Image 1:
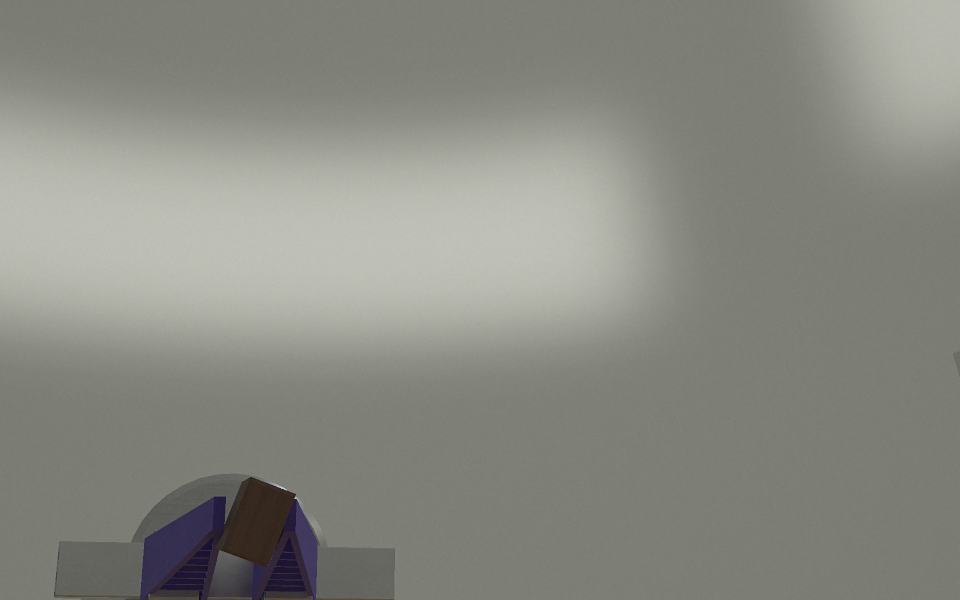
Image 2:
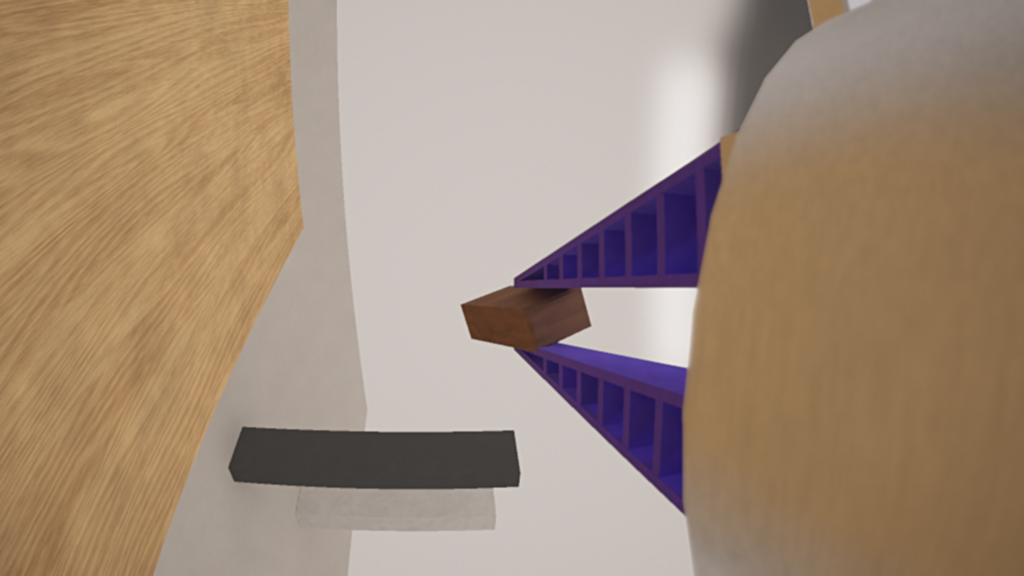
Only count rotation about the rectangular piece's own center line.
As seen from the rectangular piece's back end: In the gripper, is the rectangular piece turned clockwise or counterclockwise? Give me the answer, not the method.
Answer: counterclockwise
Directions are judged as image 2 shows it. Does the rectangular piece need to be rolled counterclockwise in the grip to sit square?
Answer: no
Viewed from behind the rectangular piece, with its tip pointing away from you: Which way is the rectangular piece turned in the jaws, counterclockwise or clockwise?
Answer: counterclockwise
